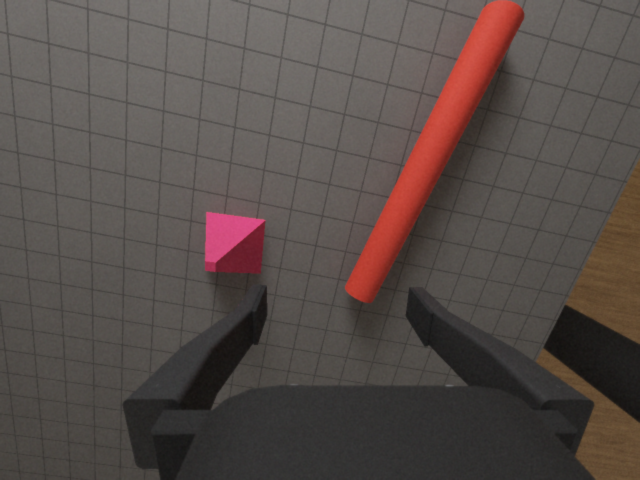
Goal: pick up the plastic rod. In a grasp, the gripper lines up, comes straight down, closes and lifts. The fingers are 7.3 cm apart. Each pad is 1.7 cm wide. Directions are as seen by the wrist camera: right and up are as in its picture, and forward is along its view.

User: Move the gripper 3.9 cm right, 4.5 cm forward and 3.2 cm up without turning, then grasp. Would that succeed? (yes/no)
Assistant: no

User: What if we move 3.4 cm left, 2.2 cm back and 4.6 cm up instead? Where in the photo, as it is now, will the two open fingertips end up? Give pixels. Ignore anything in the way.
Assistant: [177, 205] and [346, 209]

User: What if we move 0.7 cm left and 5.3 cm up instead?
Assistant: [252, 198] and [392, 201]

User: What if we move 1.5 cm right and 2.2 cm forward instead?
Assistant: [299, 291] and [419, 293]

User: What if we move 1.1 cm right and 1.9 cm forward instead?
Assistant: [291, 292] and [413, 294]
